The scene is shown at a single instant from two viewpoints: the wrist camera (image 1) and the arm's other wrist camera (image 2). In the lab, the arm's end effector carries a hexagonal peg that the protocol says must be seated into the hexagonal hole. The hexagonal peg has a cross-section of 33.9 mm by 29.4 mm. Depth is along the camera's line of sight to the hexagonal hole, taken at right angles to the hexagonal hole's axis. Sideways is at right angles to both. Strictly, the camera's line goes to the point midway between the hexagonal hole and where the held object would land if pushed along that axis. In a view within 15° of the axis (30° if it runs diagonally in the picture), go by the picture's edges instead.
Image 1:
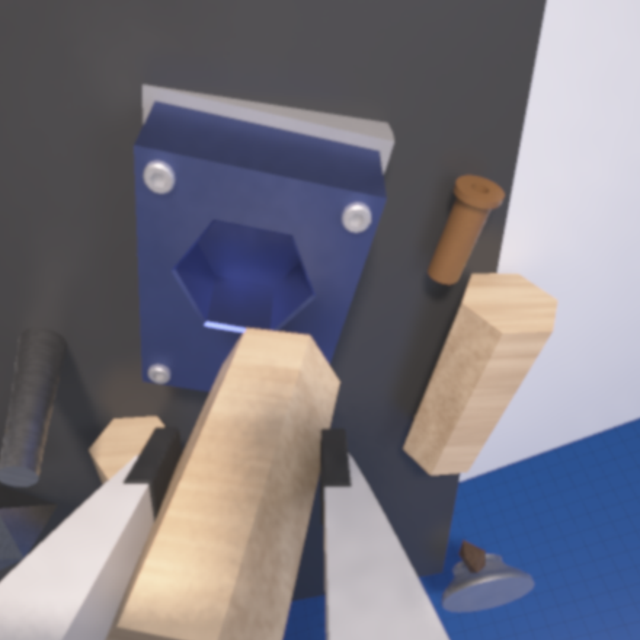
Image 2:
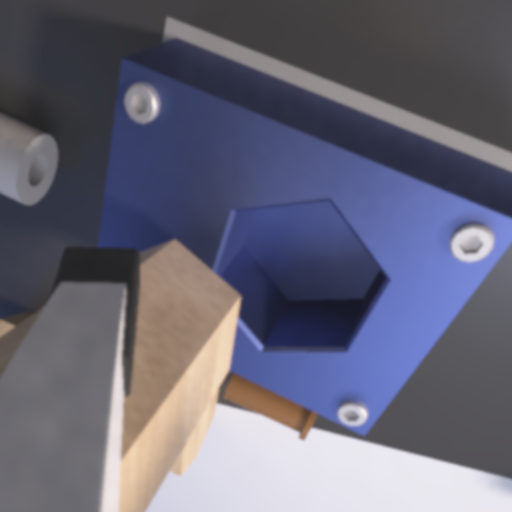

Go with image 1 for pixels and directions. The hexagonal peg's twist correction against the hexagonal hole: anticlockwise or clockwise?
The twist correction is clockwise.

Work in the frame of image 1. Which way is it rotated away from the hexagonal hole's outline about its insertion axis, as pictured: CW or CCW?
CCW

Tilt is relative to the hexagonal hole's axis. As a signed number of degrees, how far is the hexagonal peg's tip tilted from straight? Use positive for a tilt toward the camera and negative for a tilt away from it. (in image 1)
-2°

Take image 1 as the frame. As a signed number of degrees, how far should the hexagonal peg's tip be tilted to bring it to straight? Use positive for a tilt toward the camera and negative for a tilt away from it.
+2°

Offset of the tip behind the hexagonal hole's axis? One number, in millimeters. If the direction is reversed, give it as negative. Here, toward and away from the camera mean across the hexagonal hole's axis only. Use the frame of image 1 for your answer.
21

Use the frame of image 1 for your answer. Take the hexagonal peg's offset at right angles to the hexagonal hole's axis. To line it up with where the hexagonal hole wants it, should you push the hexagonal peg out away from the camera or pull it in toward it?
Pull in

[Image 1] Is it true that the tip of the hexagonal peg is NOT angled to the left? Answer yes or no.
yes
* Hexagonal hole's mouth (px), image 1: [245, 283]
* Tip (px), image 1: [279, 374]
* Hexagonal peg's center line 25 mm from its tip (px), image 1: [257, 439]
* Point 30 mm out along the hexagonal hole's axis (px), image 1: [233, 365]
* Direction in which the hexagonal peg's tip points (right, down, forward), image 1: [0.20, -0.73, 0.65]
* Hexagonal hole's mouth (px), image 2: [291, 284]
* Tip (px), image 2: [168, 318]
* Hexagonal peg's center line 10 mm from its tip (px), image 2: [150, 337]
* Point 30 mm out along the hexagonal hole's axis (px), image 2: [242, 369]
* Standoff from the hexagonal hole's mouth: 11 mm
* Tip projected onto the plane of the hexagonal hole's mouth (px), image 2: [188, 294]
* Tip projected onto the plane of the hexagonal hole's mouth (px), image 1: [281, 348]

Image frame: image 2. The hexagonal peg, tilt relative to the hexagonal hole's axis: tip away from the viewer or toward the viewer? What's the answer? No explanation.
Away

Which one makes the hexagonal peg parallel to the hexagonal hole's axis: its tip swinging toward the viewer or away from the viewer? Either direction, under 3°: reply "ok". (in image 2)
Toward

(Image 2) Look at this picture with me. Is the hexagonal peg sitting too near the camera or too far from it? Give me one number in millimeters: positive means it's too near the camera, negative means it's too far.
-17 mm

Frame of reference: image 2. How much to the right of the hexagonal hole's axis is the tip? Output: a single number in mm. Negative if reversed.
-17

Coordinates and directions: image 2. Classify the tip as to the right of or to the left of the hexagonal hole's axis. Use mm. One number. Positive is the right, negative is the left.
-17
